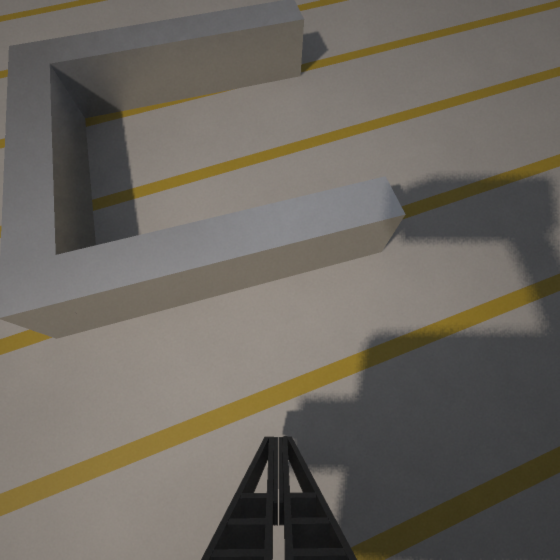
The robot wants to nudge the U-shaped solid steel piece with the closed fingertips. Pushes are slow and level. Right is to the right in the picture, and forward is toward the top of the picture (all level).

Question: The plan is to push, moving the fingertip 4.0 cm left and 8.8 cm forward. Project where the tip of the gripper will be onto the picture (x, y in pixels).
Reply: (184, 215)

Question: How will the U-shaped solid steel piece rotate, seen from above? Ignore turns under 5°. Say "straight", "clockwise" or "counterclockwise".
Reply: straight
